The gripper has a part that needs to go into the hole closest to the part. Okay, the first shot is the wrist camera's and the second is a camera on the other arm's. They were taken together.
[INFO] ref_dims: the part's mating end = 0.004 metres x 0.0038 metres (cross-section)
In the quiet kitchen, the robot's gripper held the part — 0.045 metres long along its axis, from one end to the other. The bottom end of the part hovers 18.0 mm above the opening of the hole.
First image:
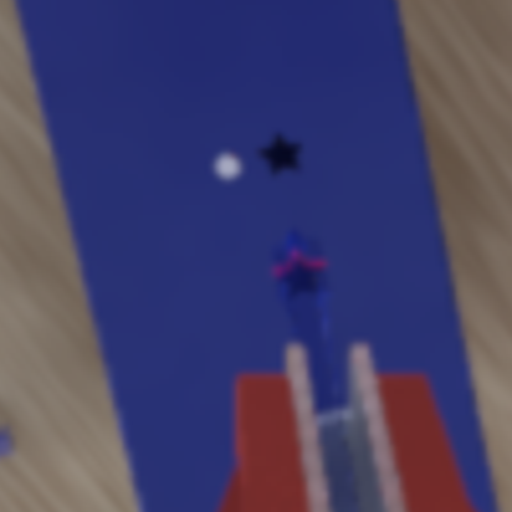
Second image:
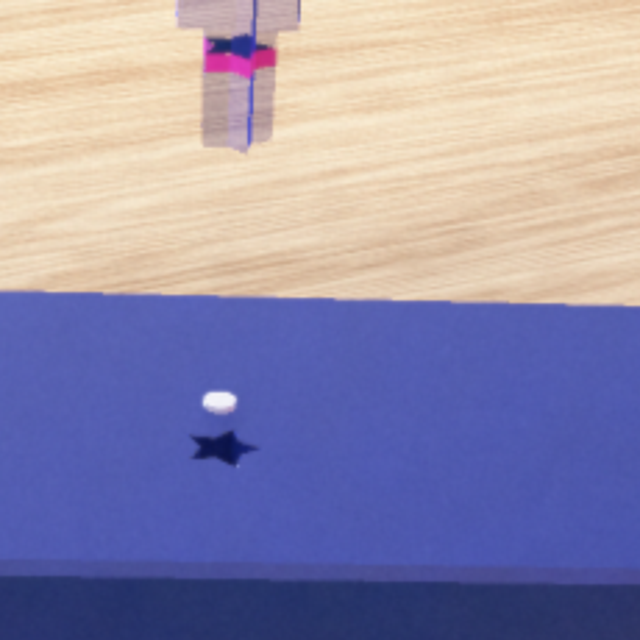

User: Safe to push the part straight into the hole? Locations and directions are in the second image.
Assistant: Yes. It's lined up and straight, so push it straight in.
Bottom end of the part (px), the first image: (296, 248)
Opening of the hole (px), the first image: (282, 154)
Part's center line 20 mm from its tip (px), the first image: (320, 387)
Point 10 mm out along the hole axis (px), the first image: (290, 203)
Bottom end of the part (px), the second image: (233, 139)
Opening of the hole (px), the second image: (222, 447)
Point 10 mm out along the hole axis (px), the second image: (228, 285)
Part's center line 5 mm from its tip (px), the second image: (236, 40)
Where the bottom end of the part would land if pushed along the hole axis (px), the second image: (221, 446)
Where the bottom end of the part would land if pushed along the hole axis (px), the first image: (281, 155)
